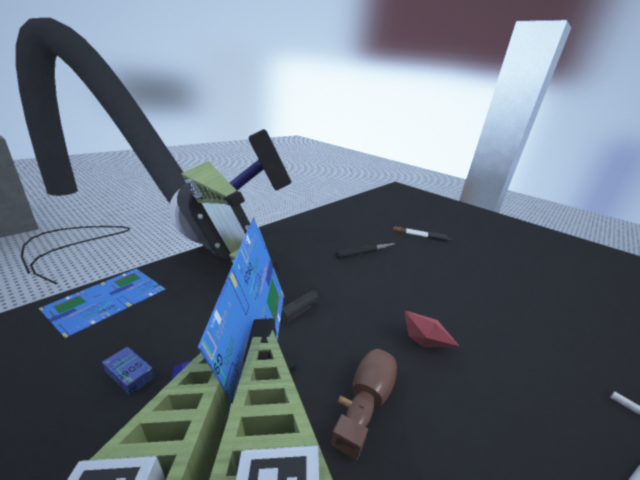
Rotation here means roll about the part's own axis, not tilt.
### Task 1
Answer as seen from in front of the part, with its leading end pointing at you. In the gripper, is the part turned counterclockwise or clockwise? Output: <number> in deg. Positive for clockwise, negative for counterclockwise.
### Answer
10.7

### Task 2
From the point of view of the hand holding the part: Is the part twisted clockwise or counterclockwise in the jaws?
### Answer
Counterclockwise

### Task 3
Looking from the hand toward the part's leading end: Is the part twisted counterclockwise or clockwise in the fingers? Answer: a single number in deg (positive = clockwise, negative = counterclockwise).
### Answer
-10.7
